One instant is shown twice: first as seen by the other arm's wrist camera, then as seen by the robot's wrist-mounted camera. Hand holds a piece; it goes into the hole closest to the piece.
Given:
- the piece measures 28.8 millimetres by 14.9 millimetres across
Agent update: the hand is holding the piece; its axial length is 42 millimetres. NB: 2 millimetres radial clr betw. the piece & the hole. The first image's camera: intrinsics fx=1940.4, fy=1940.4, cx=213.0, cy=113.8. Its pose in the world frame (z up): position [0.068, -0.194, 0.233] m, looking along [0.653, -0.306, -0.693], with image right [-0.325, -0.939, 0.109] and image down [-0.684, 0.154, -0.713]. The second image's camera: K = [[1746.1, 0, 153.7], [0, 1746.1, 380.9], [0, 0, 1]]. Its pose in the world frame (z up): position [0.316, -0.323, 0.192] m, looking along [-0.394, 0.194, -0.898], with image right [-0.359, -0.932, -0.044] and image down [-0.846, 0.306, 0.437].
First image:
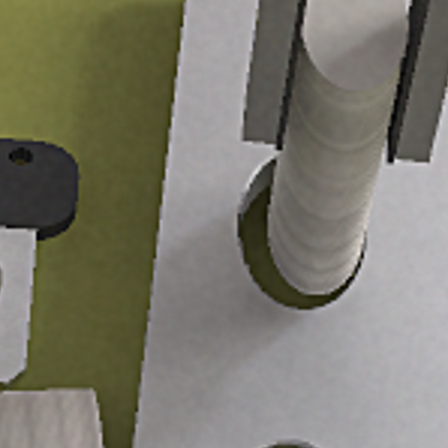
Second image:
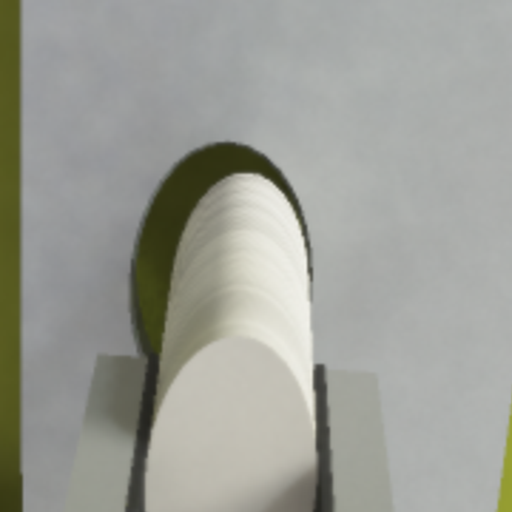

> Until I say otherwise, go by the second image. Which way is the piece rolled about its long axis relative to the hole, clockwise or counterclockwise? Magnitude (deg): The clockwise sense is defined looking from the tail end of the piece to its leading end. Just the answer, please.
Clockwise, 0.7°
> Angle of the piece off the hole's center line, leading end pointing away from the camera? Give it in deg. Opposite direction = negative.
0.1
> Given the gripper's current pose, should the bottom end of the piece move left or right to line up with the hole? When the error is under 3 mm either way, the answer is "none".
none
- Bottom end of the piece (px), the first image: [316, 223]
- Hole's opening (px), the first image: [302, 225]
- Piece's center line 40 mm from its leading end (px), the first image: [353, 28]
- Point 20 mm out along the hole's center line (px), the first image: [321, 133]
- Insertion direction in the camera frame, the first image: [-0.11, 0.71, 0.69]
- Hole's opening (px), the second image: [220, 290]
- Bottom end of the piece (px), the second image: [238, 299]
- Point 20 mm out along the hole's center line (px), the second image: [218, 369]
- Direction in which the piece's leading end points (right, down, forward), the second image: [0.06, -0.43, 0.90]
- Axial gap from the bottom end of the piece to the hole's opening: 1.2 mm
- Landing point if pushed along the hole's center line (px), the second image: [238, 294]
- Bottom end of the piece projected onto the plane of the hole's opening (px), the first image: [315, 228]
